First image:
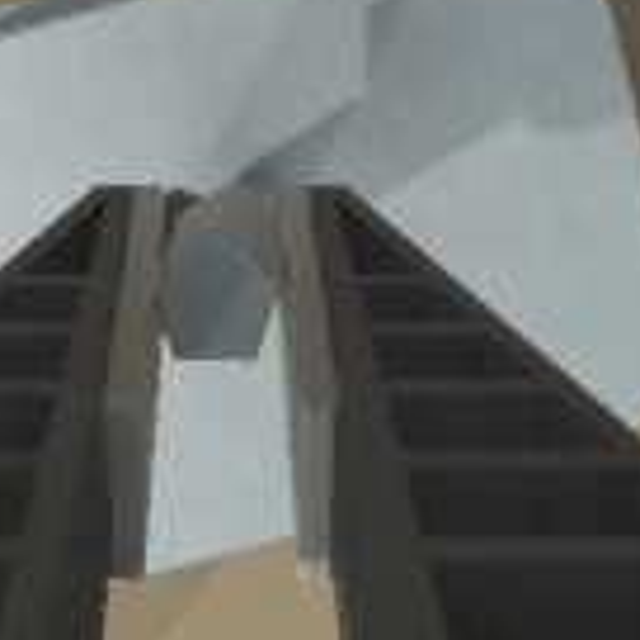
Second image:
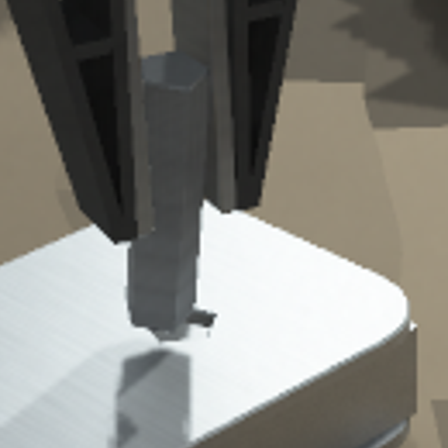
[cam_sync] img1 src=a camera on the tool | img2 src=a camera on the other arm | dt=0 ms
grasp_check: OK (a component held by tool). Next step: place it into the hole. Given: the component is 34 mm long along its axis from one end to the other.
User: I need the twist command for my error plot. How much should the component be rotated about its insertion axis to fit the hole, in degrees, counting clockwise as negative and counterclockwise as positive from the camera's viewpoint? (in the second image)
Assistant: 16°
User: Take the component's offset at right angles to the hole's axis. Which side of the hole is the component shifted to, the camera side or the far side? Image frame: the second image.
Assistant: The camera side, 3.1 mm.
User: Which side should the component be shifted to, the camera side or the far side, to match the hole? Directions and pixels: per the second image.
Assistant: The far side, 3.1 mm.
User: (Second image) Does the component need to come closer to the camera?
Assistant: No.
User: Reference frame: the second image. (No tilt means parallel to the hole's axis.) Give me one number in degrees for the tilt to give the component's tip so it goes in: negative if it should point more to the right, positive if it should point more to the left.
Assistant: -6°
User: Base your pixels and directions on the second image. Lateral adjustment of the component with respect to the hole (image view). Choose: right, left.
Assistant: Right
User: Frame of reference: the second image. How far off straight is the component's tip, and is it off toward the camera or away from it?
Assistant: 9°, away from the camera
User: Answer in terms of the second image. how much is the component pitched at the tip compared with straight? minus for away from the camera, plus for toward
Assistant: -9°
